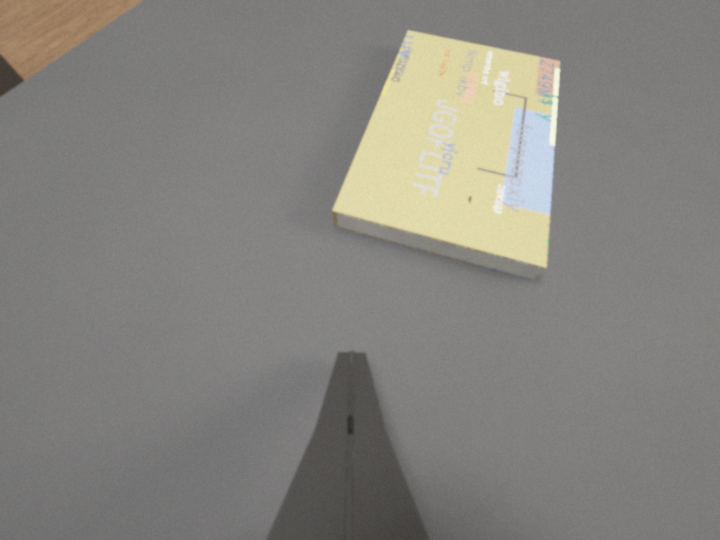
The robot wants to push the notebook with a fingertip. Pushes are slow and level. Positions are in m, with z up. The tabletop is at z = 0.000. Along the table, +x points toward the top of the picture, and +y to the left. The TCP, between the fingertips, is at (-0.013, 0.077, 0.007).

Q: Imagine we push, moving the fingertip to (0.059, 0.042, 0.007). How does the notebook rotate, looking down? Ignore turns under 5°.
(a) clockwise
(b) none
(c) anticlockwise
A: b

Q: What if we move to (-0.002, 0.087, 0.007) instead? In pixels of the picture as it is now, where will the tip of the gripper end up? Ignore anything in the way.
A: (324, 329)
